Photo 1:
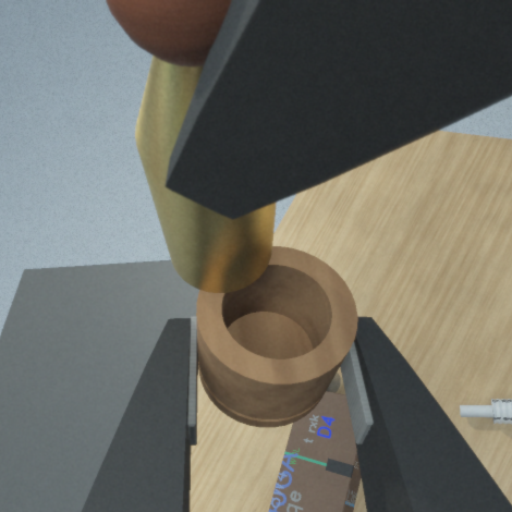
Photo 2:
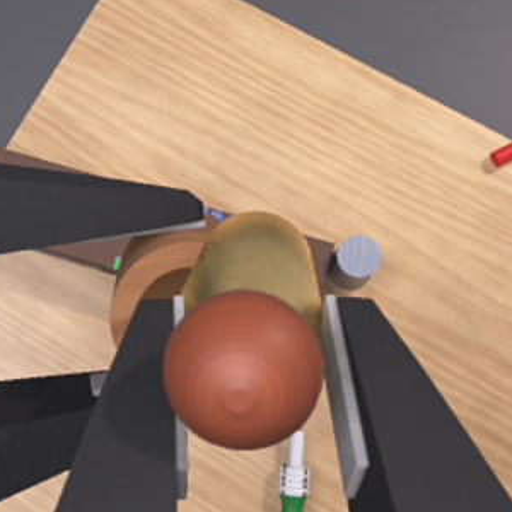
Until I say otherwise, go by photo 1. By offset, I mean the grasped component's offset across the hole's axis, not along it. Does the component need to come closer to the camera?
Yes.
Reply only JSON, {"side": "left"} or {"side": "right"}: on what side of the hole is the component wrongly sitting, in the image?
{"side": "left"}
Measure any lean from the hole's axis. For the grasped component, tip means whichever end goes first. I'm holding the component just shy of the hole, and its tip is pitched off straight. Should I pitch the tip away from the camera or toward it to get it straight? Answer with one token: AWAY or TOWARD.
TOWARD
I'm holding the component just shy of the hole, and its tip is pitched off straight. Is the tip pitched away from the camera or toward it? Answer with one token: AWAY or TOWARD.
AWAY
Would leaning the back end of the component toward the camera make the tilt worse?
Yes
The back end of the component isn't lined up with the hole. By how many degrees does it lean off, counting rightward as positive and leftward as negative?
-3°
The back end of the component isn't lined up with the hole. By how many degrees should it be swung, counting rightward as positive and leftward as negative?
+3°
